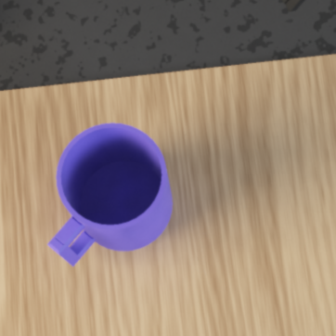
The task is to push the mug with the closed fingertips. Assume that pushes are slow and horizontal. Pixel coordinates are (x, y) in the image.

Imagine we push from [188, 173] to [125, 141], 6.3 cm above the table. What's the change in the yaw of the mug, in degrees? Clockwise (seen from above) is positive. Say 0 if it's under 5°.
-28

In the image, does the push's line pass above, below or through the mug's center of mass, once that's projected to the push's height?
Above it

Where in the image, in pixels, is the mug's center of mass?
[114, 198]
